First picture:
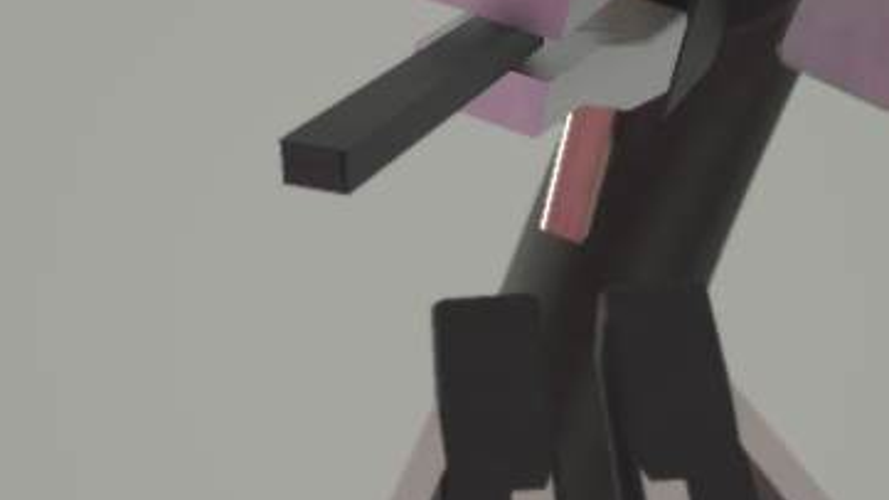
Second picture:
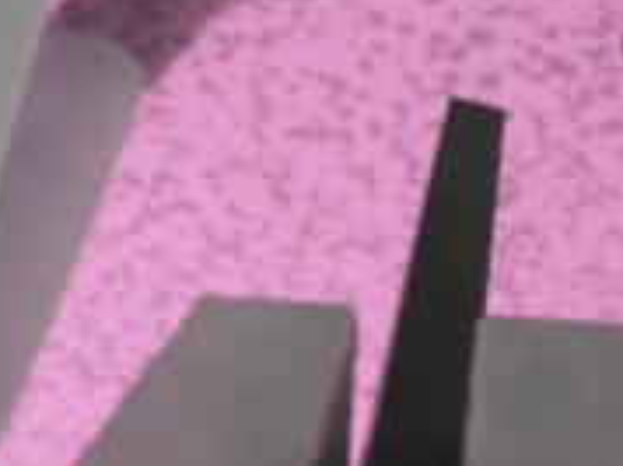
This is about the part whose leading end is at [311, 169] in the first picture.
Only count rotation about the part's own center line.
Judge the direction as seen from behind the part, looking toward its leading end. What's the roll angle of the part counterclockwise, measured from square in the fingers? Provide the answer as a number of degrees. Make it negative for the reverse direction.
-11.3
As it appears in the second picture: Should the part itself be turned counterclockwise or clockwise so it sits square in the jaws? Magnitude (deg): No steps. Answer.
Counterclockwise, 11.3 degrees
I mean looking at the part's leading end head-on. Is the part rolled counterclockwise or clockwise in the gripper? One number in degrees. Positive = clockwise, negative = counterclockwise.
-11.3
